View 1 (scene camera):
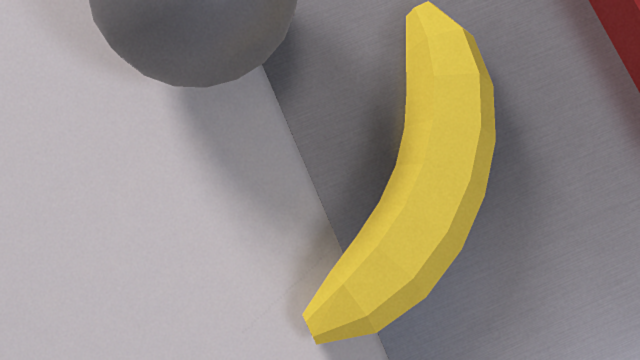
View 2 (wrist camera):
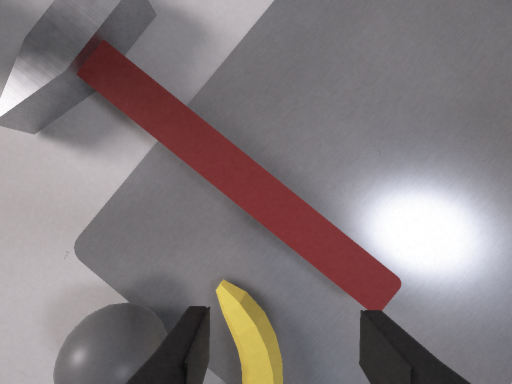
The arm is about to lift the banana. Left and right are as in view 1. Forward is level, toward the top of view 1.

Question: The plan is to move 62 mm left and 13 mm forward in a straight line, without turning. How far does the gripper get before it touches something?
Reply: All the way
